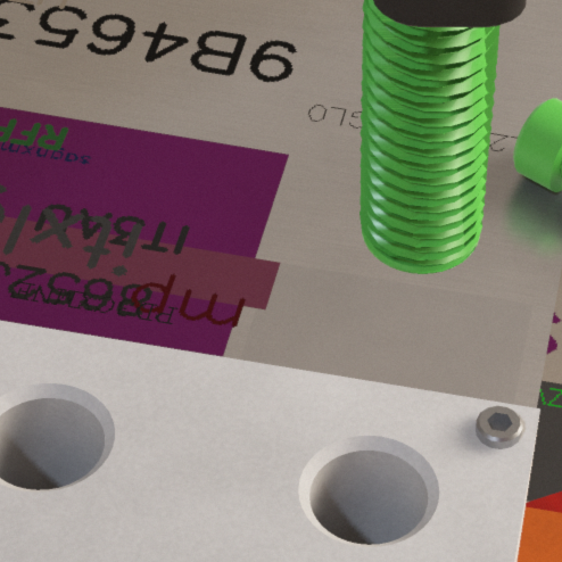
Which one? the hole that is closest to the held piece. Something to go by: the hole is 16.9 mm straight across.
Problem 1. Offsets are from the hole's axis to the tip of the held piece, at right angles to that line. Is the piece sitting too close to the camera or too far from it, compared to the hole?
Too far
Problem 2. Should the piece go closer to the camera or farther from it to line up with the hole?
Closer
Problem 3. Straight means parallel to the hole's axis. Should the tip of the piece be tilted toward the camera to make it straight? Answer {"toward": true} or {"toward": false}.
{"toward": true}
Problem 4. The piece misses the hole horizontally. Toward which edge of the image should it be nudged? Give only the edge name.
left
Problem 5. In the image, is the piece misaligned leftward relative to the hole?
No
